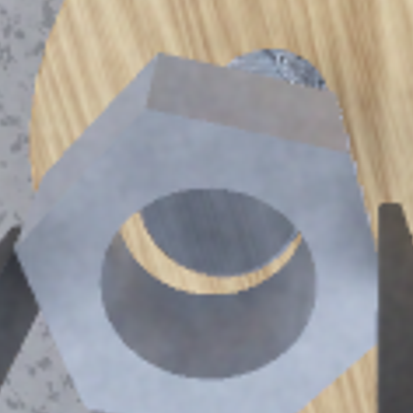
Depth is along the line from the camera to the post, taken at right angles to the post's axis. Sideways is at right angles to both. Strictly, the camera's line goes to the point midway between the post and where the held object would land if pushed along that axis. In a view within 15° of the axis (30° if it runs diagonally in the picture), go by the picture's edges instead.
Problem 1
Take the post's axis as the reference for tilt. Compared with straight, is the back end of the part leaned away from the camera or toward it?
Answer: Away from the camera
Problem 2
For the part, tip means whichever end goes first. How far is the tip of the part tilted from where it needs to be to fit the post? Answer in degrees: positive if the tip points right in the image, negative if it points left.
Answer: -11°
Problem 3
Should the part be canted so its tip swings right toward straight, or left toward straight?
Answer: Right
